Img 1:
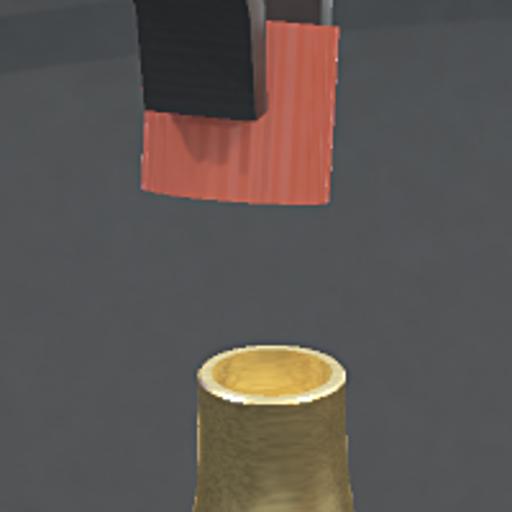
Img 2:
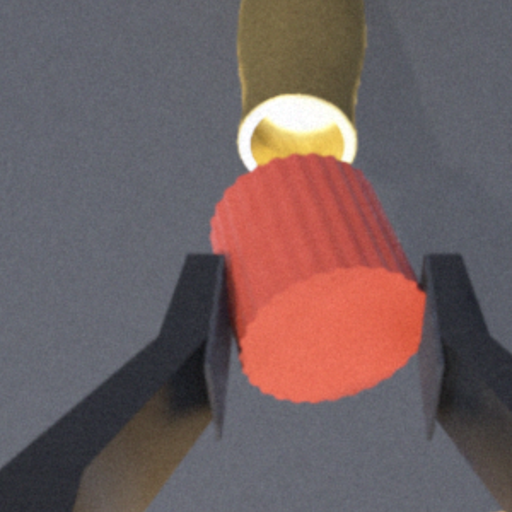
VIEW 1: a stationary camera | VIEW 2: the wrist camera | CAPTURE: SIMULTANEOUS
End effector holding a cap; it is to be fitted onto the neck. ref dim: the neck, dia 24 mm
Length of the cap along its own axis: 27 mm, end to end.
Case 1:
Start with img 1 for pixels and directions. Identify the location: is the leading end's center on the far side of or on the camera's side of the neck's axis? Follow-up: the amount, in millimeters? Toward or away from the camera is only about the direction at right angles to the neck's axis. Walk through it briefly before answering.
Img 1: leading end at (235, 194), neck at (272, 372)
Img 2: leading end at (295, 222), neck at (297, 146)
Let g be the gap along the axis, d the offset away from img 1's camera, and s the offset to the right in img 1
s ≈ -5.2 mm
In img 1 it looks 28.1 mm out along the axis: 0.92 g + 0.39 d = 28.1
In img 2 it looks 0.2 mm across the axis (right is positive): 0.93 d + 0.36 s = 0.2
Solving: g = 29.6 mm, d = 2.2 mm
So: far side, 2.2 mm
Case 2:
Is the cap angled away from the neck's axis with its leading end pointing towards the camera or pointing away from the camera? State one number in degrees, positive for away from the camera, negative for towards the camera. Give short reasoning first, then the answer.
If it were straight, the cap would be seen about 72° from end-on
It's seen about 86° from end-on
Its tail end leans 86 - 72 = 14° away from the camera, so its leading end points towards the camera
So: -14
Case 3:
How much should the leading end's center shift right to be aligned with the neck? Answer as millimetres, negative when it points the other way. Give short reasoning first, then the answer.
Leading end at (235, 194), neck at (272, 372)
Gap along the axis ≈ 29.7 mm
Pushed straight on, it lands at (239, 367)
Its miss has a component of 32.4 px left
Scale that way ≈ 6.2 px/mm
Offset = 32.4 / 6.2 = 5.2 mm
So: 5.2
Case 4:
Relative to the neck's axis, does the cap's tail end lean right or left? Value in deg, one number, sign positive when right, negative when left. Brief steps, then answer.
Leading end at (235, 194)
10 mm back along its center line: (239, 130)
If it were straight, that would be at (234, 133)
The difference has a component of 4.5 px right
At about 6.49 px/mm, that's 4.5 / 6.49 = 0.7 mm
Its tail end leans asin(0.7 / 10) = 4° that way, so its leading end points left
So: 4
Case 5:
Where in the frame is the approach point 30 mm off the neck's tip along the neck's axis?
(269, 196)
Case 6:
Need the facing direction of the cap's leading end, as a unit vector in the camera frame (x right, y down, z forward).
[-0.09, 0.98, 0.19]
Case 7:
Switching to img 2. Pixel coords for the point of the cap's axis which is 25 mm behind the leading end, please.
(332, 328)
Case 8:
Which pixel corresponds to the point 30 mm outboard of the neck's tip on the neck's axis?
(293, 247)
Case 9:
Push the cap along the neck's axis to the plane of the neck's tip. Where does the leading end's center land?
(298, 123)
